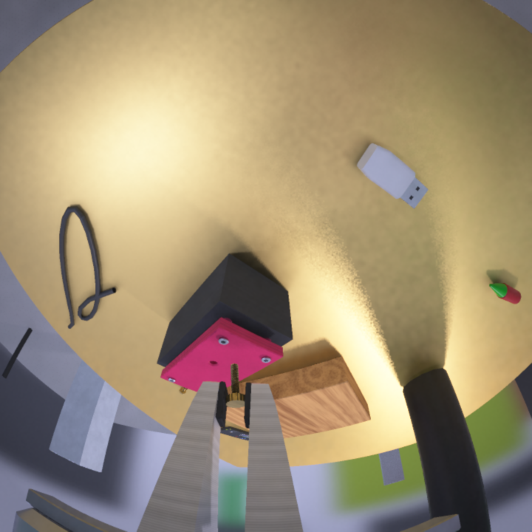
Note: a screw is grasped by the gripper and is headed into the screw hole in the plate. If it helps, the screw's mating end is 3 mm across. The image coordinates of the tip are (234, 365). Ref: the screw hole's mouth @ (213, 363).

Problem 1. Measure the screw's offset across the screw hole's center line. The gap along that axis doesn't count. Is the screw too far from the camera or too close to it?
Too close to the camera, by 21 mm.
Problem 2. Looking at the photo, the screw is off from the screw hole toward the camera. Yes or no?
Yes
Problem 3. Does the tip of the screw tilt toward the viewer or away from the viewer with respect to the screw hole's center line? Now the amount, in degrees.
Away, 4 degrees
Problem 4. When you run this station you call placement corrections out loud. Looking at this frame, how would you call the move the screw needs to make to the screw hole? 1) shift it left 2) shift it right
1
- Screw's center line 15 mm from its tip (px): (236, 400)
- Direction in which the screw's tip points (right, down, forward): [-0.12, -0.56, 0.82]
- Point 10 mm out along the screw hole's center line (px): (210, 382)
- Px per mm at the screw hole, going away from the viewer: 1.0
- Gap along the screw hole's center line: 11 mm
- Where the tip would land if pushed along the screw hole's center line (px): (236, 342)
